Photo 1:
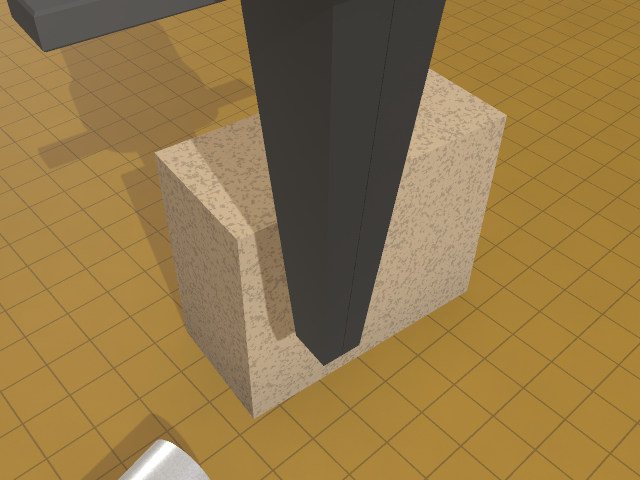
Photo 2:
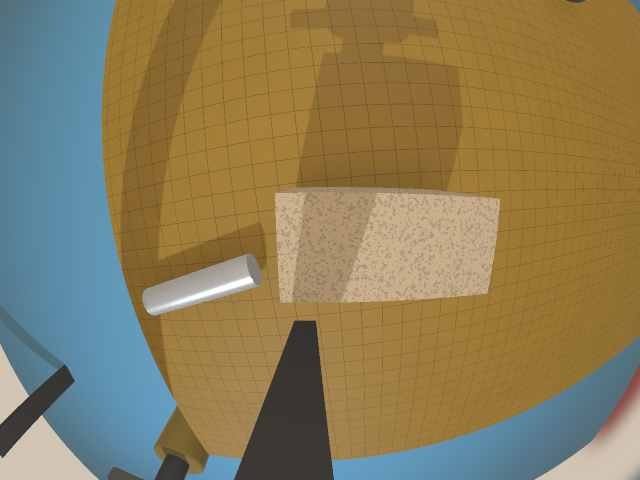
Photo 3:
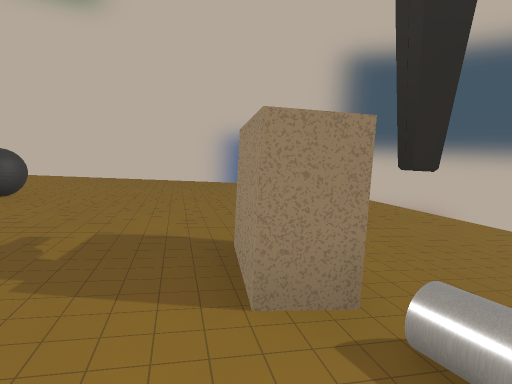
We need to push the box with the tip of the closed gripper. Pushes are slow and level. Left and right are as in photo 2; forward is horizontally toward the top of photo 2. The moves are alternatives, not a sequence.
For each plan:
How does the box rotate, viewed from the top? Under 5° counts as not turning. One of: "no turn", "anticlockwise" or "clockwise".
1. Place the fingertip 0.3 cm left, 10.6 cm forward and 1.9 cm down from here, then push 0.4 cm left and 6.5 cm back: anticlockwise
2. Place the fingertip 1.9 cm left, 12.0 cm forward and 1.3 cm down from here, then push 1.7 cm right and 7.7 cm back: anticlockwise
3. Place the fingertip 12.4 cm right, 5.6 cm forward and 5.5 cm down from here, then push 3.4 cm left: no turn
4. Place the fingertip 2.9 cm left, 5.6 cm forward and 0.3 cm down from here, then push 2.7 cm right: no turn
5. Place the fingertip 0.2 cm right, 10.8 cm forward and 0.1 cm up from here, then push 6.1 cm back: anticlockwise
